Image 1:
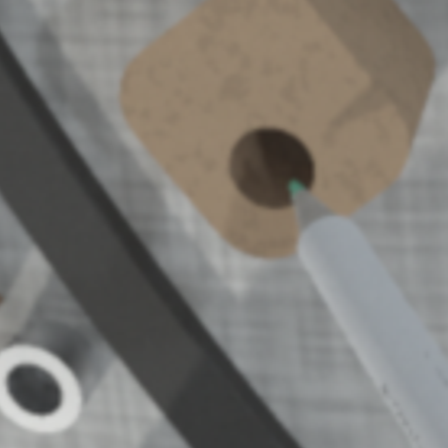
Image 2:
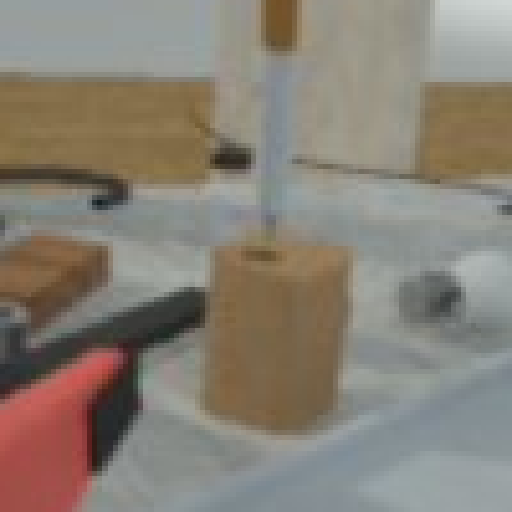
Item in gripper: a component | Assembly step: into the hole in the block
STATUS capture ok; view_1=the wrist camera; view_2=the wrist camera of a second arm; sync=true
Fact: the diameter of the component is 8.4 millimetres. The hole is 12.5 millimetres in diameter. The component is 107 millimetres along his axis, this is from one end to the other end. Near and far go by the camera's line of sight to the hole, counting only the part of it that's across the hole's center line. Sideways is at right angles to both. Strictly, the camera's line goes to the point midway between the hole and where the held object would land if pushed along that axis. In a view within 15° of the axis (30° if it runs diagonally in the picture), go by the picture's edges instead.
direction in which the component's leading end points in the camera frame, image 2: [-0.09, 0.55, 0.83]

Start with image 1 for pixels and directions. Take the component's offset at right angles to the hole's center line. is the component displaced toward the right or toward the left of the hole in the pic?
toward the right

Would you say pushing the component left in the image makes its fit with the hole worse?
No
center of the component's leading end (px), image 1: [293, 183]
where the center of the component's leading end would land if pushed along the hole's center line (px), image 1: [300, 171]
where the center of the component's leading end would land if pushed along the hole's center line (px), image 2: [268, 260]
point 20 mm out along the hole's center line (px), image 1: [241, 215]
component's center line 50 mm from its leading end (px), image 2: [276, 99]
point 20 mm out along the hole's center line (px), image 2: [268, 183]
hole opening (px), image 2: [262, 255]
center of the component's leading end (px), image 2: [269, 240]

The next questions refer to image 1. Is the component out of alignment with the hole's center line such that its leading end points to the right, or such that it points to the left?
left
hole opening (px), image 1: [271, 168]
